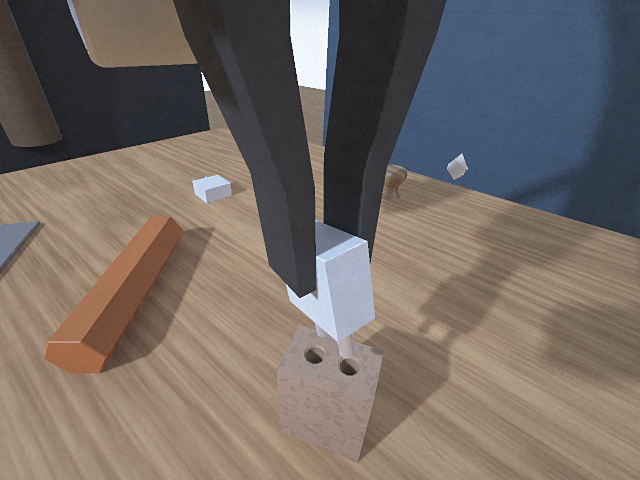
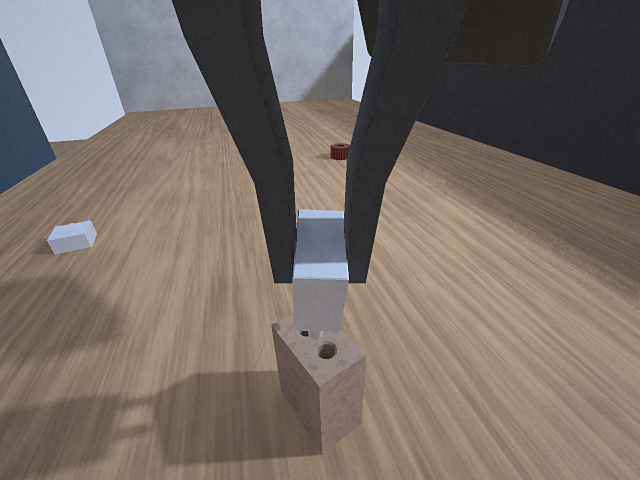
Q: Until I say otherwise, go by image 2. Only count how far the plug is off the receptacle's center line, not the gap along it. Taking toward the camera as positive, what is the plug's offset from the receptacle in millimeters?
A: -0.7 mm
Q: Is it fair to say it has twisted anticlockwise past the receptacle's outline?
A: No
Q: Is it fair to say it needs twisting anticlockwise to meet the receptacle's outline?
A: Yes
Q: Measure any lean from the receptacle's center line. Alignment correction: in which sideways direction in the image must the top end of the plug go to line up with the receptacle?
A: Left
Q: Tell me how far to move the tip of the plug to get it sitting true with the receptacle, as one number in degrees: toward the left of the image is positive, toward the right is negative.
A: -4°
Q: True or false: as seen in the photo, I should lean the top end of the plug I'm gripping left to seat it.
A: True
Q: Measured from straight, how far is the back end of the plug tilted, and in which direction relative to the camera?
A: 14°, toward the camera
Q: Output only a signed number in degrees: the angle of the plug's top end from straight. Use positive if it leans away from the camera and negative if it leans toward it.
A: -14
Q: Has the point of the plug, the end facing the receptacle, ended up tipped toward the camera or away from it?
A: Away from it
